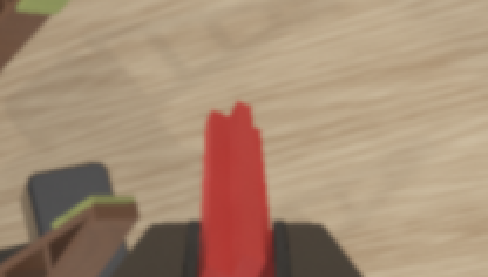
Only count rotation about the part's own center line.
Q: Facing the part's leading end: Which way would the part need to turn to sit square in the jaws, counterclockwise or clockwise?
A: clockwise
